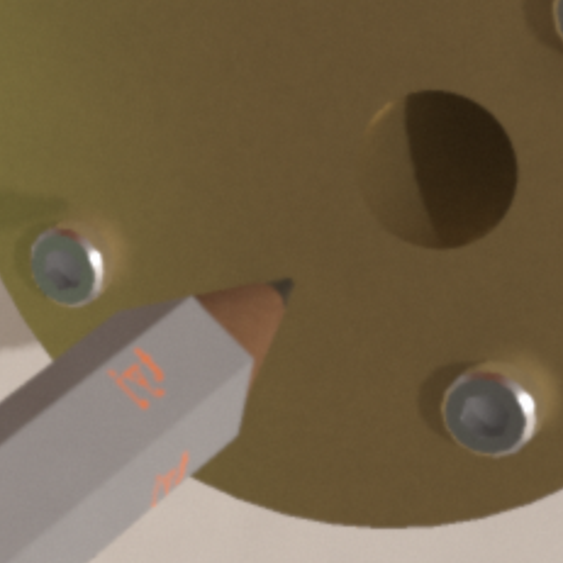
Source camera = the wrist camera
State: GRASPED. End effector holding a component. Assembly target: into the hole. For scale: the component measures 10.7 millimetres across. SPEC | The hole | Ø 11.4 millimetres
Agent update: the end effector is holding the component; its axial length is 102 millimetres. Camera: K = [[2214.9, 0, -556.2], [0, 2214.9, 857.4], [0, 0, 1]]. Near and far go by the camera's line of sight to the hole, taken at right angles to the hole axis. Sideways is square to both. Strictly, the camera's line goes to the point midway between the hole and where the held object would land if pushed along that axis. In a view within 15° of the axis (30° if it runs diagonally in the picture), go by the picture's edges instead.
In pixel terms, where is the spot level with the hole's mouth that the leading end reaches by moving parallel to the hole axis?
[425, 172]
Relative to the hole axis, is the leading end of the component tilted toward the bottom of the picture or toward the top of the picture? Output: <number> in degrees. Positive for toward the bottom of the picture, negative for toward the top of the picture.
0
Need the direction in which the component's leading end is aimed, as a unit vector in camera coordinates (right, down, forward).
[0.69, -0.54, 0.48]
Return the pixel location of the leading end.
[286, 284]
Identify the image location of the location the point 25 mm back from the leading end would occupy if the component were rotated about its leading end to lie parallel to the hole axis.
[74, 456]
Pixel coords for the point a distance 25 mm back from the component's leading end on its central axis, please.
[74, 456]
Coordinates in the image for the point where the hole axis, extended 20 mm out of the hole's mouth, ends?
[288, 290]
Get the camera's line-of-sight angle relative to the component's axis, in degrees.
36°
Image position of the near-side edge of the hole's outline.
[497, 120]
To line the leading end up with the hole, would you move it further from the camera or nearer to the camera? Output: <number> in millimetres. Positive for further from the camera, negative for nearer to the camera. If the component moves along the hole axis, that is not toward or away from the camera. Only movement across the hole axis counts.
-0.6
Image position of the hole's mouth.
[434, 171]
